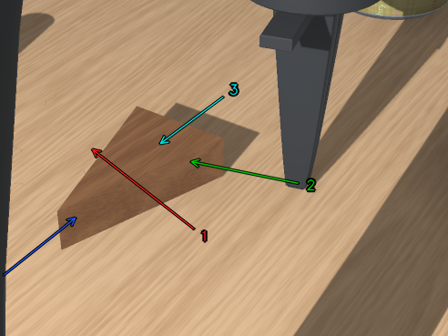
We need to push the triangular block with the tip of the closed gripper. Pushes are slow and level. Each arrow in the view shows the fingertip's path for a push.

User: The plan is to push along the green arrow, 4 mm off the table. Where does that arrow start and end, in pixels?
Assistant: From (298, 183) to (191, 161)

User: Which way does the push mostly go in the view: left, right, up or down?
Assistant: left

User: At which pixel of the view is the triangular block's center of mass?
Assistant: (142, 168)

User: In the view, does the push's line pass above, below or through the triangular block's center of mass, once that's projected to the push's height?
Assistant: Above it

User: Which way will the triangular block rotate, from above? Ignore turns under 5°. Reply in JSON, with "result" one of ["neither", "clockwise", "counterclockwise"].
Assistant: {"result": "counterclockwise"}
